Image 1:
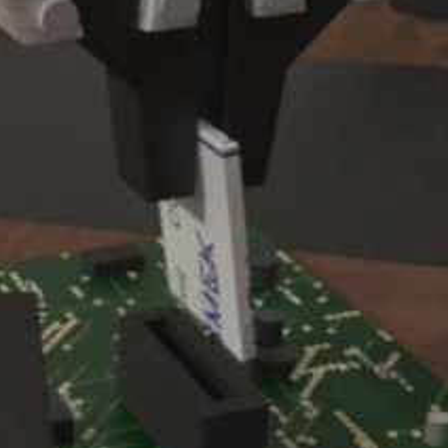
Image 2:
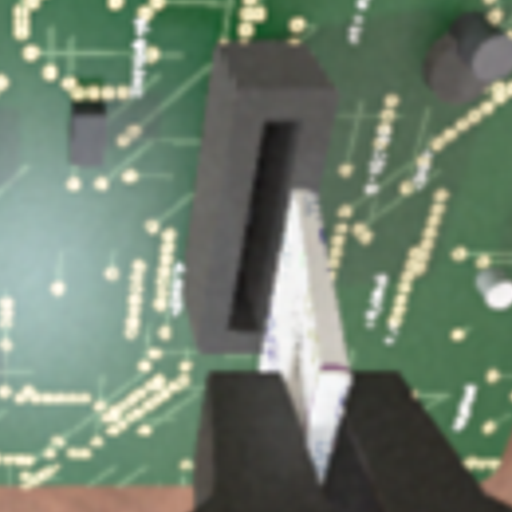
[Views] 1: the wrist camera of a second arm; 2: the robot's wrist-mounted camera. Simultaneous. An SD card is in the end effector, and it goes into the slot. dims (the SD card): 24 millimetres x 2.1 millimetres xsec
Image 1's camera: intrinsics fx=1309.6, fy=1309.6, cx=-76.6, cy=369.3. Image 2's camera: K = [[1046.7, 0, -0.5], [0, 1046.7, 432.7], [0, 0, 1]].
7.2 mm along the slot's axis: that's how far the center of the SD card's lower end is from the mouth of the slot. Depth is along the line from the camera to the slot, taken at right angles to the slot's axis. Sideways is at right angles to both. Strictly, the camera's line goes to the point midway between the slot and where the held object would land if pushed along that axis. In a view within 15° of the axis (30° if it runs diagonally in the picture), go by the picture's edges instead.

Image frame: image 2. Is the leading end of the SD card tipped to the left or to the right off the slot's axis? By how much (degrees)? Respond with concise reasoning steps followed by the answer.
Leading end at (284, 294)
20 mm back along its center line: (297, 406)
If it were straight, that would be at (330, 408)
The difference has a component of 29.8 px to the left
At about 11.28 px/mm, that's 29.8 / 11.28 = 2.6 mm
Its back end leans asin(2.6 / 20) = 7° that way, so its leading end points to the right
Answer: right, 7 degrees
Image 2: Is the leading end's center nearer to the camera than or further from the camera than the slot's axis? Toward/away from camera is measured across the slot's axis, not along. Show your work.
Image 2: leading end at (284, 294), slot at (262, 233)
Image 1: leading end at (210, 322), slot at (188, 357)
Let g be the gap along the axis, d the offset away from image 2's camera, and s the offset to the right in image 2
s ≈ -0.2 mm
In image 2 it looks 6.9 mm out along the axis: 0.52 g + 0.86 d = 6.9
In image 1 it looks 5.1 mm out along the axis: 0.87 g - 0.29 d + 0.39 s = 5.1
Solving: g = 7.2 mm, d = 3.7 mm
Answer: further
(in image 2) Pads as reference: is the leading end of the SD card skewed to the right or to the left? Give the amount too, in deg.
right, 9 degrees
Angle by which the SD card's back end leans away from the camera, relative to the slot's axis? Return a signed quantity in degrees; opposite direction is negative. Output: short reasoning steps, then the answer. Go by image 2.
If it were straight, the SD card would be seen about 35° from end-on
It's seen about 31° from end-on
Its back end leans 35 - 31 = 4° nearer to the camera, so its leading end points further from the camera
Answer: -4
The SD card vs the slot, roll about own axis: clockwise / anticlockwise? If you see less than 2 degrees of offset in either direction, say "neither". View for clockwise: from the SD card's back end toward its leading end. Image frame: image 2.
neither
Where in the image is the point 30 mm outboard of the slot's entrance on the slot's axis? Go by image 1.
(198, 167)
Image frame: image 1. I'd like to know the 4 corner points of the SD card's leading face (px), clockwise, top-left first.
(170, 290), (182, 286), (256, 358), (242, 363)
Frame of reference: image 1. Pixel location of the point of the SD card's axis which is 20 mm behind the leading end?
(197, 198)
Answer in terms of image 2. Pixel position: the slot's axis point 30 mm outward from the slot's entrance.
(328, 397)
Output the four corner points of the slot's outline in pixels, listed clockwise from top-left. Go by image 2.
(263, 119), (303, 119), (260, 332), (226, 331)
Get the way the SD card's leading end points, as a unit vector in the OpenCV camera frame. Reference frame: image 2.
[0.15, -0.62, 0.77]
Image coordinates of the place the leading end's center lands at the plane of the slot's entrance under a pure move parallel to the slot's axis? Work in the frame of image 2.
(270, 260)
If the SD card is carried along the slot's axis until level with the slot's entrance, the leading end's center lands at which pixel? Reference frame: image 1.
(208, 365)
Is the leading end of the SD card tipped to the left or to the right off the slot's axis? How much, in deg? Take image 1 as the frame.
right, 8 degrees
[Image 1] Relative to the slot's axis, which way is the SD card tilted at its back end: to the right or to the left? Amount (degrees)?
left, 8 degrees
